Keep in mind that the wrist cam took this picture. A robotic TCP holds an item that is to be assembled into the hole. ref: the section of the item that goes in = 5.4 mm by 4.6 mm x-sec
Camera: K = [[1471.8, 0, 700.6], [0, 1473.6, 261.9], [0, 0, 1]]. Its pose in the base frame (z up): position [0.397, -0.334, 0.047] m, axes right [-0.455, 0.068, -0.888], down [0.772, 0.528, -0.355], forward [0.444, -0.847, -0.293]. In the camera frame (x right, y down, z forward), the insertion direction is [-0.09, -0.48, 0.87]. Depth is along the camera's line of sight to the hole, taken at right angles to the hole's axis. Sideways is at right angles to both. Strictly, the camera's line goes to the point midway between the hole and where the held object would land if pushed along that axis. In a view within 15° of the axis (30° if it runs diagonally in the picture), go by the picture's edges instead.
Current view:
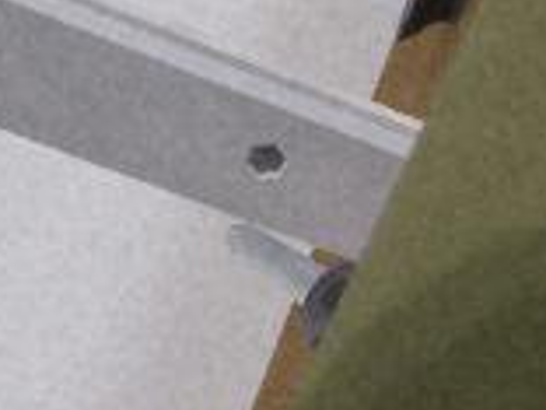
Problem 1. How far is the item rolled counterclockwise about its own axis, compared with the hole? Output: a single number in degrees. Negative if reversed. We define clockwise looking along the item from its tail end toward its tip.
0

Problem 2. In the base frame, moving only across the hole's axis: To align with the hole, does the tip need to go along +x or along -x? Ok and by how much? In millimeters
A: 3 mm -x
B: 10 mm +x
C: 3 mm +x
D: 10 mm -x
A

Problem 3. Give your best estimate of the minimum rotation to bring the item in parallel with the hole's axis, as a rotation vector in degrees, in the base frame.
[13, 1, -26]

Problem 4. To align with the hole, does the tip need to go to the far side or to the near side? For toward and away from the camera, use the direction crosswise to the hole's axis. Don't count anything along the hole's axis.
near side

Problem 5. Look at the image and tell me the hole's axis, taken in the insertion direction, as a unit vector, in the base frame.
[0.06, -1.00, 0.00]

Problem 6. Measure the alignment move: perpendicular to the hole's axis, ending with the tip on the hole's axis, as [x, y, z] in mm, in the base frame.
[-2.9, -0.2, 0.7]

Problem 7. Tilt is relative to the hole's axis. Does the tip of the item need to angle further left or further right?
Further right

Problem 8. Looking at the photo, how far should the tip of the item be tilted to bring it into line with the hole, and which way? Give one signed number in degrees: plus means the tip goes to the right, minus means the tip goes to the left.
13°

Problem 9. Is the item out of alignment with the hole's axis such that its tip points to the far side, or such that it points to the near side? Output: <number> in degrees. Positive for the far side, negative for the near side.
26
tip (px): (241, 238)
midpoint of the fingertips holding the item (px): (515, 367)
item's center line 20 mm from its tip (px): (271, 258)
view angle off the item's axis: 14 degrees
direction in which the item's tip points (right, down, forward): [-0.48, -0.15, 0.87]
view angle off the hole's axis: 27 degrees
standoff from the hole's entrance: 21 mm
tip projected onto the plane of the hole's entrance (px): (264, 177)
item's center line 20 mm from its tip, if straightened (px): (215, 307)
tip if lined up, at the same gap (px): (243, 220)
